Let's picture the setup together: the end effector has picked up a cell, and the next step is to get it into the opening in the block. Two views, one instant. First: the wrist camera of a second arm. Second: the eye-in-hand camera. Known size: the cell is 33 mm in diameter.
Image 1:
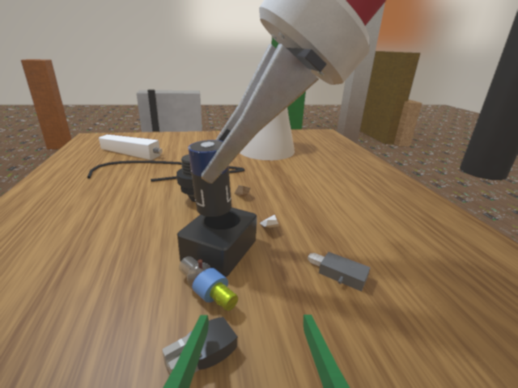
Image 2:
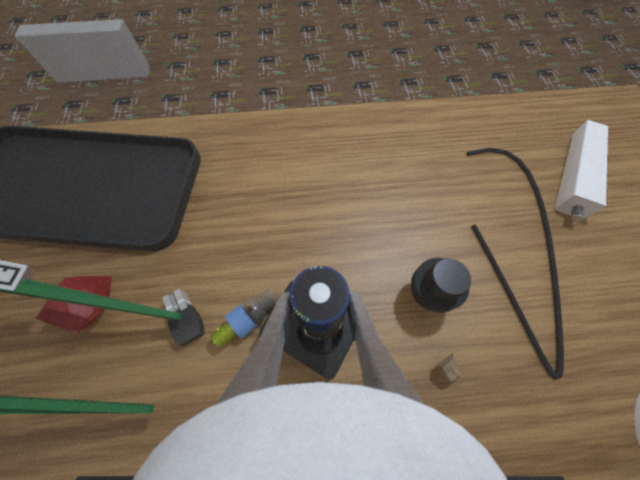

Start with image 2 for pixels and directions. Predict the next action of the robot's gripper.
Swing the cell's tail end 4° down in the image, pivoting on its tip. Move the cell 0.68 cm down in the image. Then guide it straight in.

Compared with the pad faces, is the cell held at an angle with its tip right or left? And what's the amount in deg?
0°
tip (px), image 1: (214, 207)
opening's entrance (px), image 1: (221, 218)
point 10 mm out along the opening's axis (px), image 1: (221, 209)
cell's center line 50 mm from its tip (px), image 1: (209, 157)
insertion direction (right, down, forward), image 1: [-0.03, 0.89, 0.45]
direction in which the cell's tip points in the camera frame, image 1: [0.03, 0.89, 0.46]
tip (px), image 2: (320, 317)
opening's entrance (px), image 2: (319, 329)
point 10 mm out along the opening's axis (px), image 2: (319, 327)
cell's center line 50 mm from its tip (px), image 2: (319, 298)
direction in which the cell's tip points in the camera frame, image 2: [0.01, 0.46, 0.89]
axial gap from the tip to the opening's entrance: 1.24 cm
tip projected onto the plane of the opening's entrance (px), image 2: (320, 320)
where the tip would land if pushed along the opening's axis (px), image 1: (214, 218)

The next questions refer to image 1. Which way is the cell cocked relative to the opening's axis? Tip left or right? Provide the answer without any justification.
right
